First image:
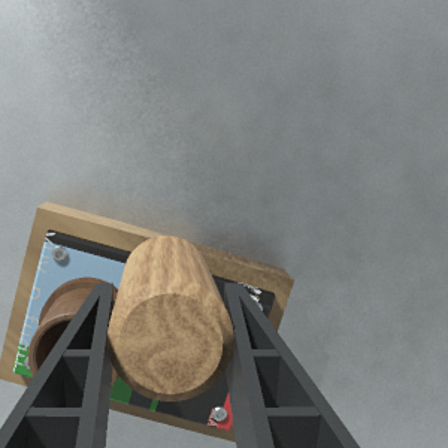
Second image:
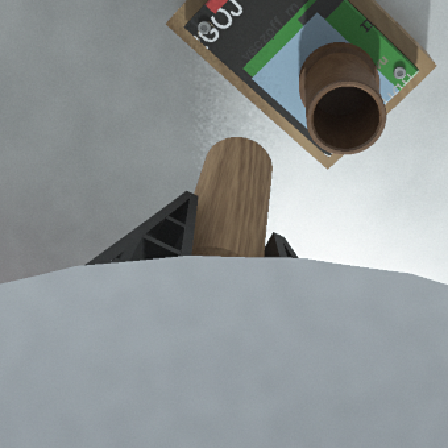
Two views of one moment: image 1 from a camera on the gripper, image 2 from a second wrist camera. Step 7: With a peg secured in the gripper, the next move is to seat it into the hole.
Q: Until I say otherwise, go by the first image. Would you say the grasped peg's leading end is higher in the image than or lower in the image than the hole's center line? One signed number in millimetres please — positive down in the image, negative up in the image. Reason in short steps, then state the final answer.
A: Leading end at [166, 276], hole at [74, 359]
Gap along the axis ≈ 11.8 mm
Pushed straight in, it lands at [165, 268]
Its miss has a component of 91.4 px up in the image
Scale that way ≈ 3.79 px/mm
Offset = 91.4 / 3.79 = 24.1 mm
Final answer: -24.1
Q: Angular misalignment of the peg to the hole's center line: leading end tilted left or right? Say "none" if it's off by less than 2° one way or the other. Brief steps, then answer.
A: Leading end at [166, 276]
50 mm back along its center line: [169, 327]
If it were straight, that would be at [169, 332]
The difference has a component of 0.1 px right
At about 5.9 px/mm, that's 0.1 / 5.9 = 0.0 mm
Its back end leans asin(0.0 / 50) = 0° that way
Final answer: none
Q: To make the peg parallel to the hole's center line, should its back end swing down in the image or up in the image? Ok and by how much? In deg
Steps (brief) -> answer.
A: Leading end at [166, 276]
50 mm back along its center line: [169, 327]
If it were straight, that would be at [169, 332]
The difference has a component of 5.2 px up in the image
At about 5.7 px/mm, that's 5.2 / 5.7 = 0.9 mm
Its back end leans asin(0.9 / 50) = 1° that way, so its leading end points down in the image
Final answer: 1° down
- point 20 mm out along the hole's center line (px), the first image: [65, 384]
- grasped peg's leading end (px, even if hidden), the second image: [238, 165]
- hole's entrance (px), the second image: [346, 118]
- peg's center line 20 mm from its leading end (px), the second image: [232, 197]
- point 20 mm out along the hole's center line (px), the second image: [352, 144]
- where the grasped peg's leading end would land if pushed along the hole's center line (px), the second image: [241, 148]
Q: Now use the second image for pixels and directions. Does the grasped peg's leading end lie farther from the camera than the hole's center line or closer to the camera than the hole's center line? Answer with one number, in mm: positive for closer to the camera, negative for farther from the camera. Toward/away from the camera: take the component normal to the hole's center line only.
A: -10.1
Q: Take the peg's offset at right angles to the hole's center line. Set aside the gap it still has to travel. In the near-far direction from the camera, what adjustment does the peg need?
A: Move it nearer the camera.
